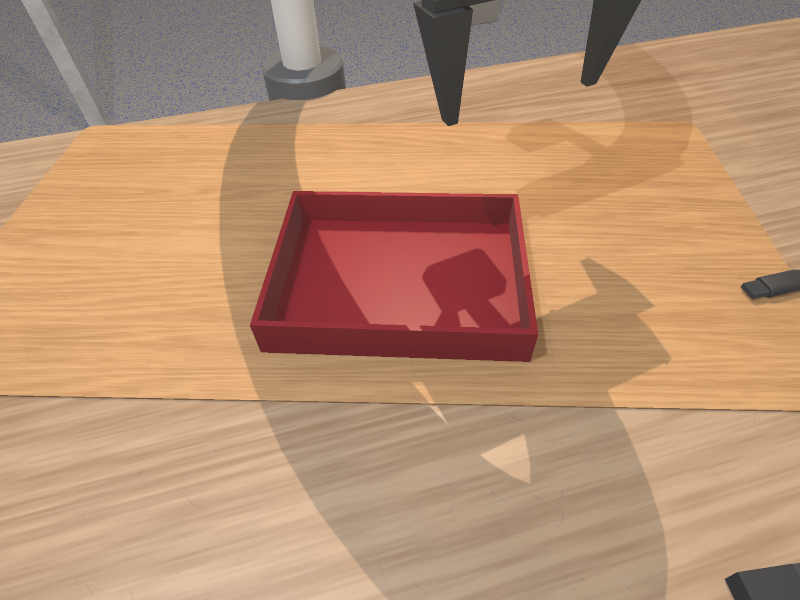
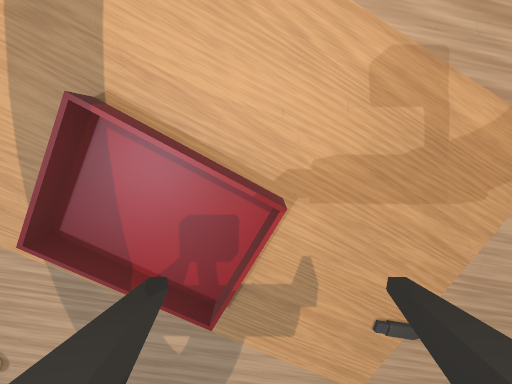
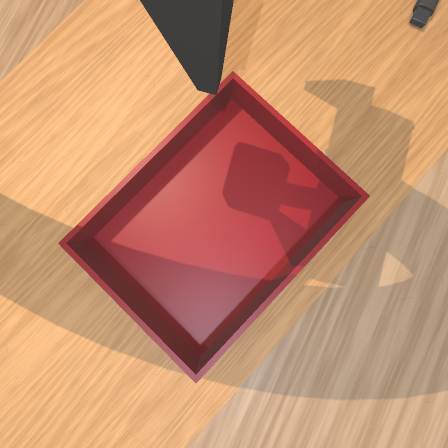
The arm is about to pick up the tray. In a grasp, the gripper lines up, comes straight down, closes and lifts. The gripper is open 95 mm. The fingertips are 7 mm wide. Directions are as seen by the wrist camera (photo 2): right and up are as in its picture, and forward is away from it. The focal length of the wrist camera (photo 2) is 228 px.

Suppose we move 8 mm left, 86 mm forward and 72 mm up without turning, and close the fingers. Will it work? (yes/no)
no

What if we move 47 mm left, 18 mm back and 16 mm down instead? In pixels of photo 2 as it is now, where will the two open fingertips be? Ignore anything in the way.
(15, 346) and (283, 346)

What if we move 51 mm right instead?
(284, 282) and (503, 282)

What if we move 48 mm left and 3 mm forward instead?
(62, 280) and (276, 280)
